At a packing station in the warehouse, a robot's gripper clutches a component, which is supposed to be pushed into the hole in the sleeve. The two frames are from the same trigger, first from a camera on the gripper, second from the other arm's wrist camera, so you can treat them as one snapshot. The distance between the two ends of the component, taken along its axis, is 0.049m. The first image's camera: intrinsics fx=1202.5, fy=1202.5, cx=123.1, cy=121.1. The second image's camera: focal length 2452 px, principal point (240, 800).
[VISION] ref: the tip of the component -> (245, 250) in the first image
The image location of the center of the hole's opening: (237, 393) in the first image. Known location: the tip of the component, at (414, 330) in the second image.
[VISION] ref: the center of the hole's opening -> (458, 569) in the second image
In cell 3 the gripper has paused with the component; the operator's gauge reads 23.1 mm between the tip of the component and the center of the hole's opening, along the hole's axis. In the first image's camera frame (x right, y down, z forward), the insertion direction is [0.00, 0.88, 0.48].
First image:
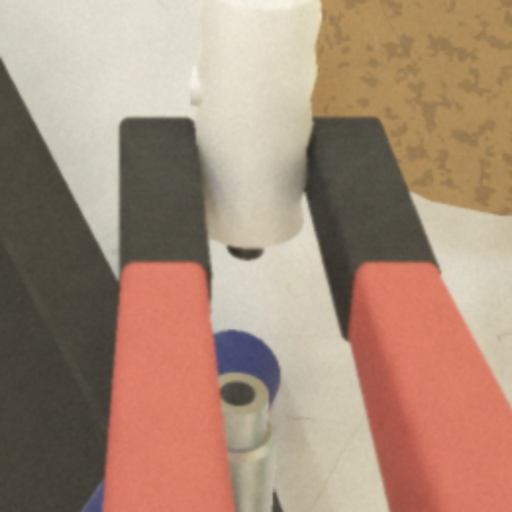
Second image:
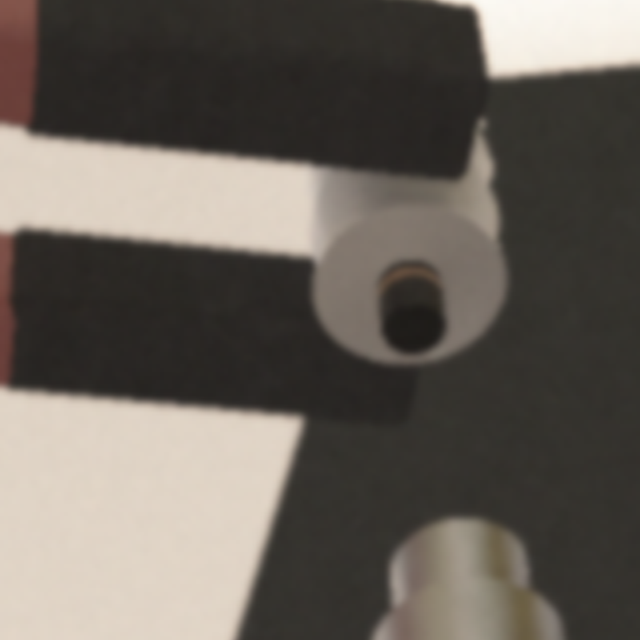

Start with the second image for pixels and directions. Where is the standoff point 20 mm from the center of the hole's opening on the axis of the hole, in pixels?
(434, 359)

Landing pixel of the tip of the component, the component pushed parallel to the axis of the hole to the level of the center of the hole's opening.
(440, 570)

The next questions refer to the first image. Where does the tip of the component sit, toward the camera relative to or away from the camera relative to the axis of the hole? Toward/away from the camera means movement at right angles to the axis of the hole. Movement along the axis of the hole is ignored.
toward

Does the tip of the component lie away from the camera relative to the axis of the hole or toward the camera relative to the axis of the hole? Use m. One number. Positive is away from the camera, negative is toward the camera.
-0.001

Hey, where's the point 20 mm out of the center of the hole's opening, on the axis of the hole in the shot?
(245, 266)

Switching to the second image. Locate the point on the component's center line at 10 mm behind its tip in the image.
(404, 240)

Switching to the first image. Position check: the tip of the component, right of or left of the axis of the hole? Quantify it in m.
0.000 m

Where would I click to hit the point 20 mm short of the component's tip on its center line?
(254, 101)

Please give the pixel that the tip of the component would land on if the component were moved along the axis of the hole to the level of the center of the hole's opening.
(236, 399)

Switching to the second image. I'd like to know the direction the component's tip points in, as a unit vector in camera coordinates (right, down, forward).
[0.02, 0.75, -0.66]
